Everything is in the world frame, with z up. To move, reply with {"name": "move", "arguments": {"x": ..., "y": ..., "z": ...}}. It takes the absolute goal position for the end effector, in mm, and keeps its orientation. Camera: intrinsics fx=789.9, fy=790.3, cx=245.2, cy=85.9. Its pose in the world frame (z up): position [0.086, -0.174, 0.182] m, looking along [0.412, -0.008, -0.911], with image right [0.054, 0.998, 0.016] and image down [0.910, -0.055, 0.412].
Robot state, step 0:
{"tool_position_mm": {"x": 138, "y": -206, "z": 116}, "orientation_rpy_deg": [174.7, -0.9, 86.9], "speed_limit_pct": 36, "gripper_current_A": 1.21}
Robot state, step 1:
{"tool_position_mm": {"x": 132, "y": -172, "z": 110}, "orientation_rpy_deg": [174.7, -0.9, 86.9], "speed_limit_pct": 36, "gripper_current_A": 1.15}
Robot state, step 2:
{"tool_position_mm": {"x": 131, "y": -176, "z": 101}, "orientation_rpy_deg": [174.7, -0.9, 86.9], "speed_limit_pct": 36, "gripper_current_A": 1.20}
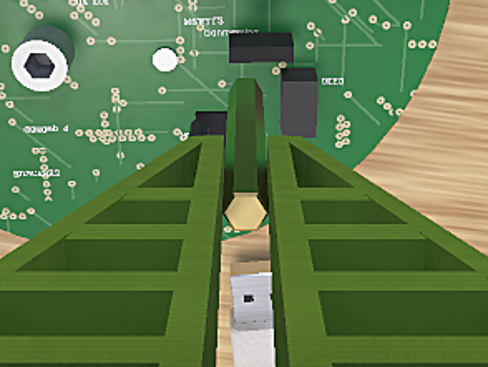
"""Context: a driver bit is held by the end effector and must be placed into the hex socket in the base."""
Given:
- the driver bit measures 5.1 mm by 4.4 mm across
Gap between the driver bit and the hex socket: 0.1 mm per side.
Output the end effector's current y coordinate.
-176
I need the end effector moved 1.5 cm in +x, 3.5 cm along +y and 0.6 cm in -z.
{"name": "move", "arguments": {"x": 146, "y": -141, "z": 95}}
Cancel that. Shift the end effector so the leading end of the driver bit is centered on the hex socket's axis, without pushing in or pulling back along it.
{"name": "move", "arguments": {"x": 131, "y": -210, "z": 101}}
